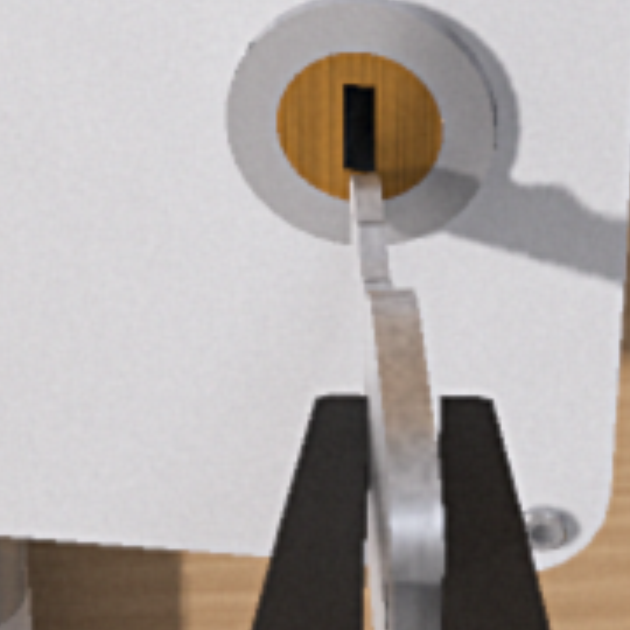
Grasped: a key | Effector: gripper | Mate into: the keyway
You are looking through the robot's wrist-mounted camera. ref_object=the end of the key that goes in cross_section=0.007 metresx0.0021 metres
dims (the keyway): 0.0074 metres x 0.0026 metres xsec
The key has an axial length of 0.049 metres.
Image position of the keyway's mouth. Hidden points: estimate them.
(359, 128)
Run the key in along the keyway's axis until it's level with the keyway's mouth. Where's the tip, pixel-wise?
(364, 182)
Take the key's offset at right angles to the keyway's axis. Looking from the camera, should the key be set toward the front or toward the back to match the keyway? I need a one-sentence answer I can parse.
It should be set toward the front.
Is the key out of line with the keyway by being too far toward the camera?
No
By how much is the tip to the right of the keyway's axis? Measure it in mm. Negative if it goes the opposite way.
1.5
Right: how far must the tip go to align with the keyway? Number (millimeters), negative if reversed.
-1.5
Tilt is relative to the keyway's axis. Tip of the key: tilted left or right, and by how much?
Left by 14°
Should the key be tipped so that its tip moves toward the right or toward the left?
Its tip should move toward the right.
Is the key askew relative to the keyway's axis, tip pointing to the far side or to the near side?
near side
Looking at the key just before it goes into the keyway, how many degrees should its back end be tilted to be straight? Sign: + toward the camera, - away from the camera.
+7°
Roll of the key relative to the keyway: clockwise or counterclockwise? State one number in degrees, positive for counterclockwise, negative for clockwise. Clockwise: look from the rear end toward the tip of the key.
0
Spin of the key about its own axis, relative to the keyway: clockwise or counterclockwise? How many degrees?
0 degrees
